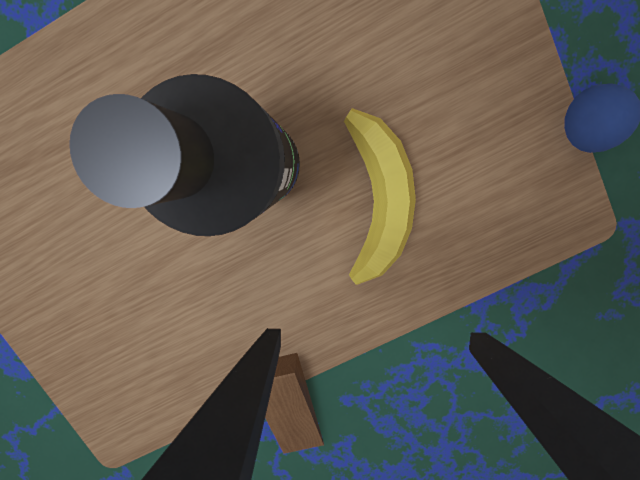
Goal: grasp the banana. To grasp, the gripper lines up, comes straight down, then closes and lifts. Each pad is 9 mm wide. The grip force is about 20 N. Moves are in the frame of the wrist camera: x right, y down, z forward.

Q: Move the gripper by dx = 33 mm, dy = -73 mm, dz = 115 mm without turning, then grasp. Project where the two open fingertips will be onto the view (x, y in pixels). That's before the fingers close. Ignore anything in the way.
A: (341, 199) and (447, 201)

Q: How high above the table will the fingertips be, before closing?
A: 9 mm

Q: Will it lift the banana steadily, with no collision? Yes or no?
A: Yes
